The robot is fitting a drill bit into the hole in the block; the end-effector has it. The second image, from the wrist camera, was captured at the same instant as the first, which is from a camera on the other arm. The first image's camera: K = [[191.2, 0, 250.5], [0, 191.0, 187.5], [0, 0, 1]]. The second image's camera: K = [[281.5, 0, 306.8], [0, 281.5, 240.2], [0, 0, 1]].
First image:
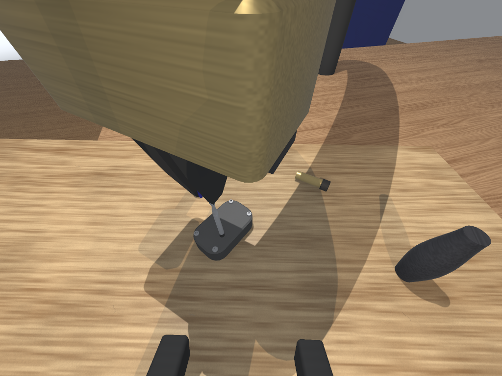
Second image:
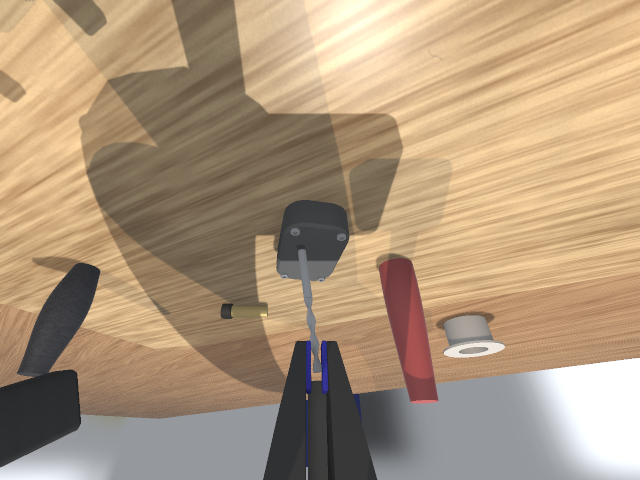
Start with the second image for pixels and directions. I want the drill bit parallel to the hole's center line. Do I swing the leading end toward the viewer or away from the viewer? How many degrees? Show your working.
If it were straight, the drill bit would be seen about 56° from end-on
It's seen about 59° from end-on
Its back end leans 59 - 56 = 3° away from the viewer, so its leading end points toward the viewer
=> 3 degrees away
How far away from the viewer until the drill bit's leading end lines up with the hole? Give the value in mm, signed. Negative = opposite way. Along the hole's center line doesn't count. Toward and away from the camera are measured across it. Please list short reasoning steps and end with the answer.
The second image: leading end at (301,250), hole at (300,247)
The first image: leading end at (221,233), hole at (222,234)
Let g be the gap along the axis, d the offset away from the second image's camera, and s the offset to the right in the second image
s ≈ 0.5 mm
In the second image it looks 1.9 mm out along the axis: 0.82 g + 0.57 d = 1.9
In the first image it looks 0.1 mm across the axis (right is positive): 0.73 d - 0.69 s = 0.1
Solving: g = 1.9 mm, d = 0.6 mm
=> -0.6
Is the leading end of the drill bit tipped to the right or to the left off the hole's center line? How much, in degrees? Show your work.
Leading end at (301,250)
50 mm back along its center line: (315,352)
If it were straight, that would be at (300,351)
The difference has a component of 15.4 px to the right
At about 2.41 px/mm, that's 15.4 / 2.41 = 6.4 mm
Its back end leans asin(6.4 / 50) = 7° that way, so its leading end points to the left
=> 7 degrees left
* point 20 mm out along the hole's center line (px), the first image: (219,223)
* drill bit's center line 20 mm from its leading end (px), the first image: (217,218)
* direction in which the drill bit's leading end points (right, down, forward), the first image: [0.08, 0.73, 0.68]
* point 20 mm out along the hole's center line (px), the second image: (300,281)
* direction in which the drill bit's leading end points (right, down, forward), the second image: [-0.13, -0.83, 0.54]
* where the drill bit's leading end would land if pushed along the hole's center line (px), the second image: (301,247)
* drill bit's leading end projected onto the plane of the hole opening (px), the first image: (222,234)
